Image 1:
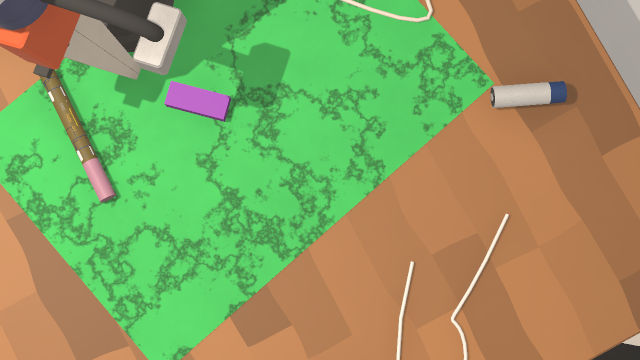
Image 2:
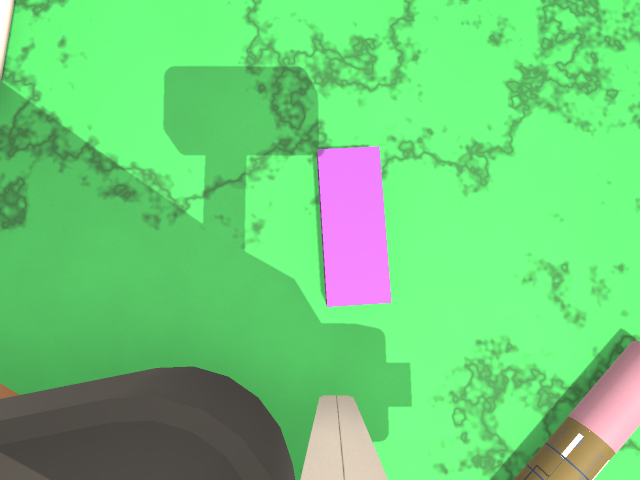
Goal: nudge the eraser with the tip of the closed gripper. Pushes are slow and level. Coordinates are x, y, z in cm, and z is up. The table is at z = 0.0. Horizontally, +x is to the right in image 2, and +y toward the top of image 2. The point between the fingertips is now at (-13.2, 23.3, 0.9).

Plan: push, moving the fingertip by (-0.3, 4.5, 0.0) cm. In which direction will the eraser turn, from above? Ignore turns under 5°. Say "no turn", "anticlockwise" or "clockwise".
clockwise
